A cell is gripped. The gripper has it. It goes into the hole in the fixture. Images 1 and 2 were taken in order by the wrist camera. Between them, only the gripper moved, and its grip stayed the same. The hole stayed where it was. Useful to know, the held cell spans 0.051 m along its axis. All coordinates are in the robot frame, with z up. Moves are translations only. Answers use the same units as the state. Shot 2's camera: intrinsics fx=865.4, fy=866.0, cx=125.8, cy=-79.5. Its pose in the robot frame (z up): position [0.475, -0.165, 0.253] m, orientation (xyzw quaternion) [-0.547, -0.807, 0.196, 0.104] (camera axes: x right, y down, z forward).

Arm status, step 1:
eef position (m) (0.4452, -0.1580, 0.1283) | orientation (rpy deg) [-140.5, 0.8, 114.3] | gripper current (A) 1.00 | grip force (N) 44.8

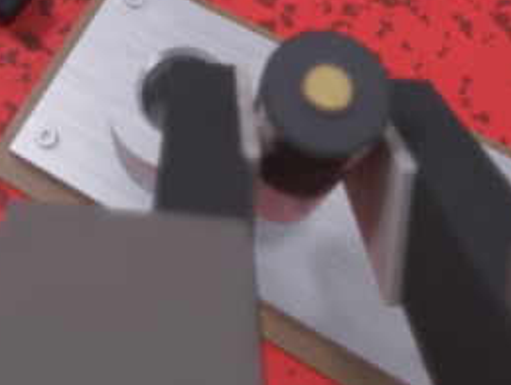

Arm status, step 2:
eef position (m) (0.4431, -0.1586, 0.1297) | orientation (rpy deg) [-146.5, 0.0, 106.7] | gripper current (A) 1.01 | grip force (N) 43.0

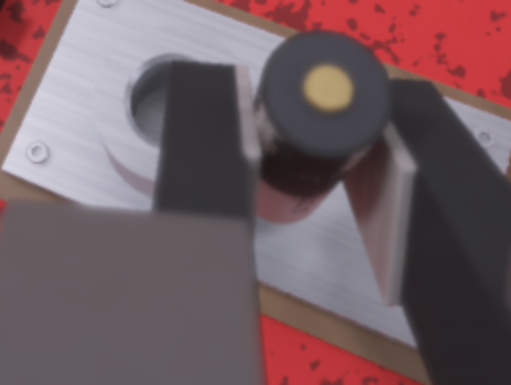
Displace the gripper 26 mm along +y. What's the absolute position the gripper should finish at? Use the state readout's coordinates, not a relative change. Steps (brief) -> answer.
Now at (0.4431, -0.1586, 0.1297)
Move by (0.0000, 0.0260, 0.0000)
x: 0.4431 + 0.0000 = 0.4431
y: -0.1586 + 0.0260 = -0.1326
z: 0.1297 + 0.0000 = 0.1297
So: (0.4431, -0.1326, 0.1297)

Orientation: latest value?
[-146.5, 0.0, 106.7]
